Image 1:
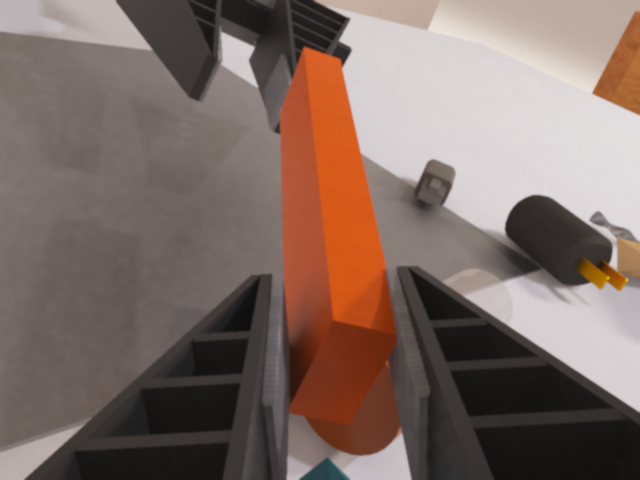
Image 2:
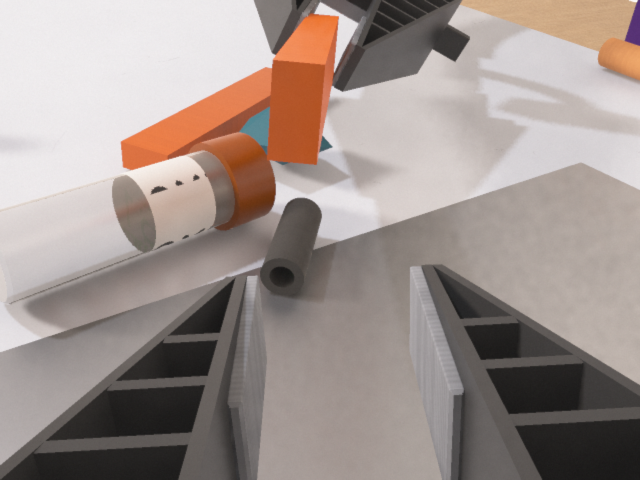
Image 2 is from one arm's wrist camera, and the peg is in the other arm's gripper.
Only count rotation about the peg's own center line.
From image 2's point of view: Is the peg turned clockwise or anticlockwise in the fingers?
anticlockwise
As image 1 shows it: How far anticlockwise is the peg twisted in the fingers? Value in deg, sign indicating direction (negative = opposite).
-23
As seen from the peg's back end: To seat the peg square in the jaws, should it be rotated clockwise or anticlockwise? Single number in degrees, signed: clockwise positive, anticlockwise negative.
-23
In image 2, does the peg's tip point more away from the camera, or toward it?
toward
